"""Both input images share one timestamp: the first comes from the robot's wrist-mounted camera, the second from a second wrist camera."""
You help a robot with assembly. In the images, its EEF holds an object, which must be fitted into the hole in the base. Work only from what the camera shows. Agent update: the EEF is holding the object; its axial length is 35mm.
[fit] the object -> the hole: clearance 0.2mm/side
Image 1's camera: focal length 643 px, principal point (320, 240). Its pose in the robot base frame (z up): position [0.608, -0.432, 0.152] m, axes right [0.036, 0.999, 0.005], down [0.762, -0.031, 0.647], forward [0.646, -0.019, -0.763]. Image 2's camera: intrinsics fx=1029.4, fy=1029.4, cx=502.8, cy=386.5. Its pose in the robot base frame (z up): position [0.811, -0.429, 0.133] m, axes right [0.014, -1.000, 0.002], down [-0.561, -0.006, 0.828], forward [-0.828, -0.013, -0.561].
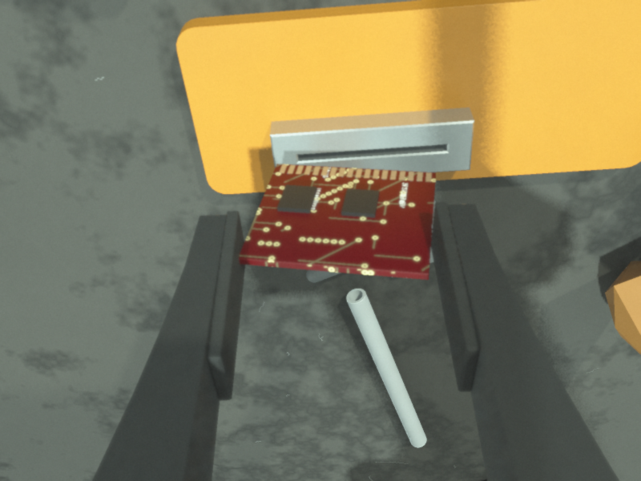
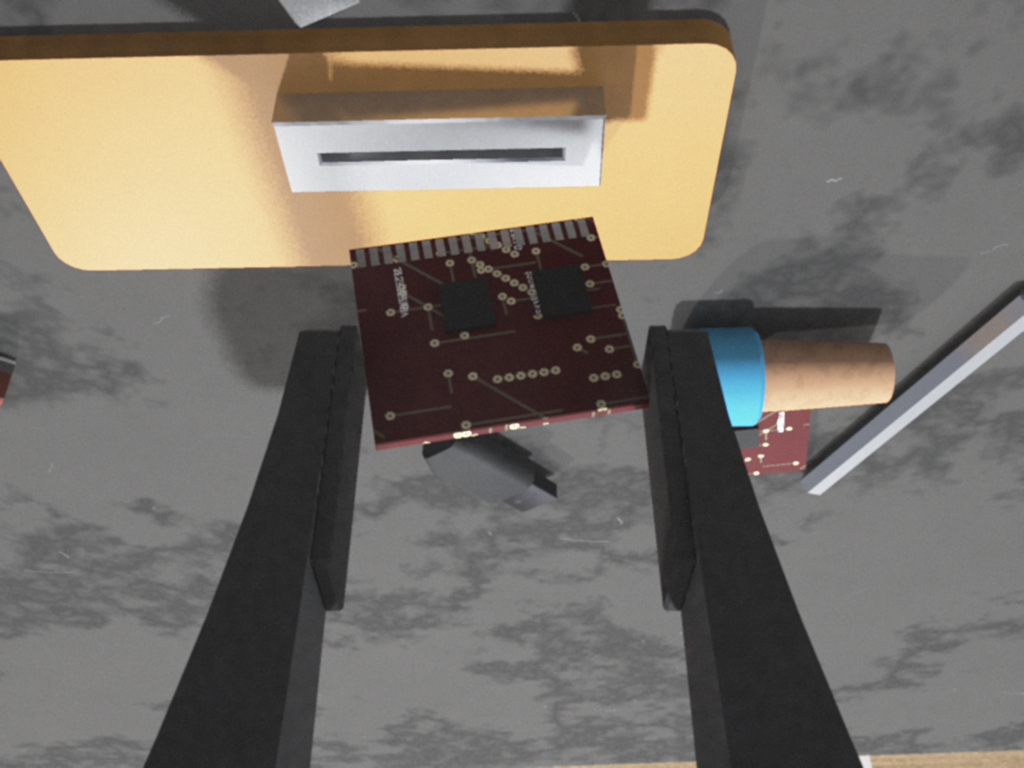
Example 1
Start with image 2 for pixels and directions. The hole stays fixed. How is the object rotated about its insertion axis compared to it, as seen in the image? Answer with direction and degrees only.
clockwise 1.6 degrees
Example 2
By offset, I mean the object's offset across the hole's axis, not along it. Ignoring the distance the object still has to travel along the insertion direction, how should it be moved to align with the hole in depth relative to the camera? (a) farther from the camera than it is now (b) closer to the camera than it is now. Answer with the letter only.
b
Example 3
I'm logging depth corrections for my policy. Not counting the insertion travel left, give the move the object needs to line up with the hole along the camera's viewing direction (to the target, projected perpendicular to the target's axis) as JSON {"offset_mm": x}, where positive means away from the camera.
{"offset_mm": -3.6}
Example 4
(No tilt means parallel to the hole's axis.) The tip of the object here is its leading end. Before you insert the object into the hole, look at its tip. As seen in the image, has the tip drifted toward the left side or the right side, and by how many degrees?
The left side, 10.3 degrees
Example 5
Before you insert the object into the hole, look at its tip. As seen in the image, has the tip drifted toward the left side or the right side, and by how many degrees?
The left side, 10.3 degrees
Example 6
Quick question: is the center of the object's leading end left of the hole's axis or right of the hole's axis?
right
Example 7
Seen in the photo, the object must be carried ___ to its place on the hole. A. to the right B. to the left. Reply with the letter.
B
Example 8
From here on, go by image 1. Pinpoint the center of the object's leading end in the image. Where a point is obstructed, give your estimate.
(355, 170)
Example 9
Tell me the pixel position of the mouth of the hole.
(372, 153)
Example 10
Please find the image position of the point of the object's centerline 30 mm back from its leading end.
(334, 253)
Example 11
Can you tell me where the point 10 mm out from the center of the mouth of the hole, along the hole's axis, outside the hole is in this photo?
(374, 176)
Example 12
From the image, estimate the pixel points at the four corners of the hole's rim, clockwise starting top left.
(297, 155), (447, 145), (447, 151), (298, 162)
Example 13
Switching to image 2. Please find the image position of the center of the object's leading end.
(472, 235)
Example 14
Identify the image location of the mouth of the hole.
(441, 156)
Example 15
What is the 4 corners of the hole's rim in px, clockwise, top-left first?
(319, 154), (563, 149), (562, 159), (321, 164)
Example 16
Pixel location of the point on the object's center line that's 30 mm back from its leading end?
(508, 397)
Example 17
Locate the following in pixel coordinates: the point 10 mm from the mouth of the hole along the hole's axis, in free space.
(439, 203)
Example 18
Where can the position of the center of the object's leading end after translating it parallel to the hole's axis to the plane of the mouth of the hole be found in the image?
(473, 175)
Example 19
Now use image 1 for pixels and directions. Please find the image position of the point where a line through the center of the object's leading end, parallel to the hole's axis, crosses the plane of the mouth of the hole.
(352, 141)
